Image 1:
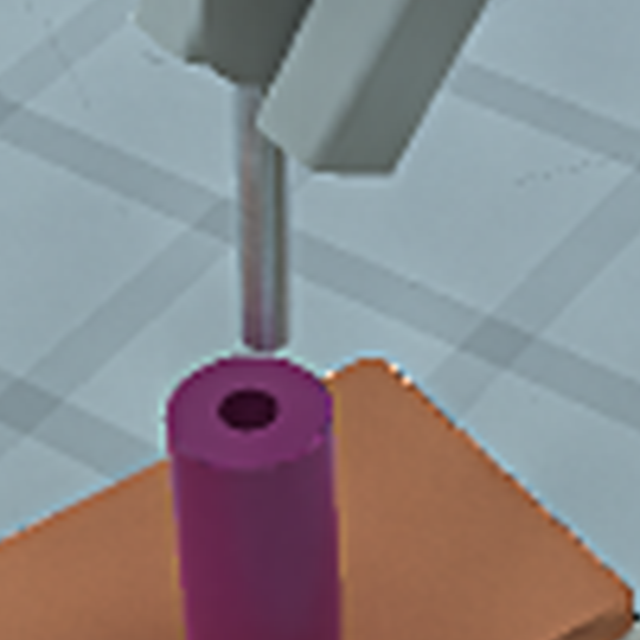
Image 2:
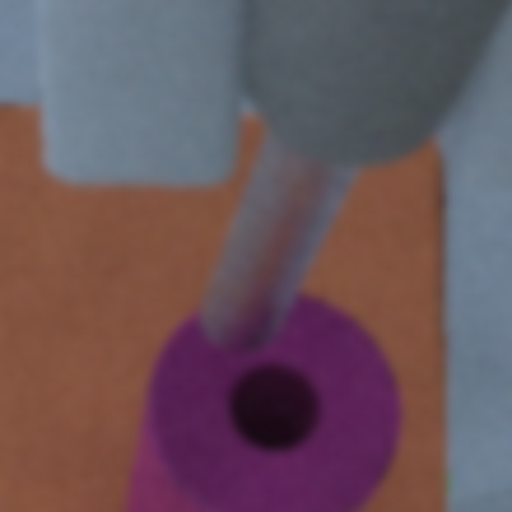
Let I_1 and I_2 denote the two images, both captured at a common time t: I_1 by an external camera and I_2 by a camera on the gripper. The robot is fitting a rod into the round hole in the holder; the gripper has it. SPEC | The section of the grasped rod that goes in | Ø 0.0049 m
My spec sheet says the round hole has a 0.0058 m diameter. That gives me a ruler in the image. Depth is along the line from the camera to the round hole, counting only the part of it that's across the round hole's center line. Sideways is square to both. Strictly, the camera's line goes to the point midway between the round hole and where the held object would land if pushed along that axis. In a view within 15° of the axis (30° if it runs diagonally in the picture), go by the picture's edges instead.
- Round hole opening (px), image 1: (248, 409)
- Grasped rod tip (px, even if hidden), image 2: (239, 317)
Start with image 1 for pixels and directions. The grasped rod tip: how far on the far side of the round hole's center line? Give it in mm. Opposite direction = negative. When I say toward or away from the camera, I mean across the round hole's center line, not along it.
5
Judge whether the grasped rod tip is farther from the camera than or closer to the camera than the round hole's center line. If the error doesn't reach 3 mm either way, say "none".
Farther
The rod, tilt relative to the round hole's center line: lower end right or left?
Left
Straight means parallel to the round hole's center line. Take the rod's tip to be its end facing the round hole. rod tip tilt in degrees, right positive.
-1.5
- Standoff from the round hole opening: 5 mm
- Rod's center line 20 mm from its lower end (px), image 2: (292, 196)
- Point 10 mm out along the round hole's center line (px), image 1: (243, 332)
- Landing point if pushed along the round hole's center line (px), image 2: (231, 341)
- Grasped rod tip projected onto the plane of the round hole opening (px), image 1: (268, 375)
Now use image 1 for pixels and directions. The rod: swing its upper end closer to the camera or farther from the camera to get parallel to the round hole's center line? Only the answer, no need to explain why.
Farther
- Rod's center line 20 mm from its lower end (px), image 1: (262, 183)
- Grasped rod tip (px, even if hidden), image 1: (266, 338)
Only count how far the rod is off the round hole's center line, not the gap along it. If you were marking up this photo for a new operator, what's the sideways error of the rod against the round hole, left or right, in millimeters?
Right, 2 mm
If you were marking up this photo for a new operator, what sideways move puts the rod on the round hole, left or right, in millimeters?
Left, 2 mm
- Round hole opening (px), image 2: (274, 407)
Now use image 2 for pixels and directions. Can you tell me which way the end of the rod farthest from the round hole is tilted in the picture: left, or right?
Right
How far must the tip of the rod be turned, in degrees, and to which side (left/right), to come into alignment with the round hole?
2.4 degrees, right
